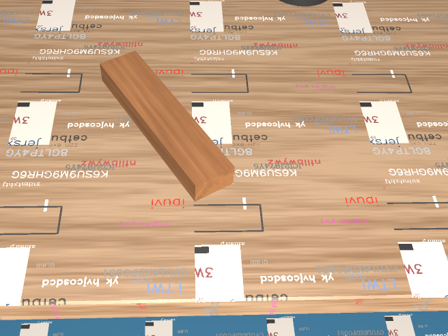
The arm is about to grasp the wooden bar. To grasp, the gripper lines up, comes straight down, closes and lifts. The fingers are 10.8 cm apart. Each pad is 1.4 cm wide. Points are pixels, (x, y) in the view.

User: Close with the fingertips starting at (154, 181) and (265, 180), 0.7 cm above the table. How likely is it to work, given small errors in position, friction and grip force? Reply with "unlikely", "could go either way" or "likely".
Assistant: could go either way
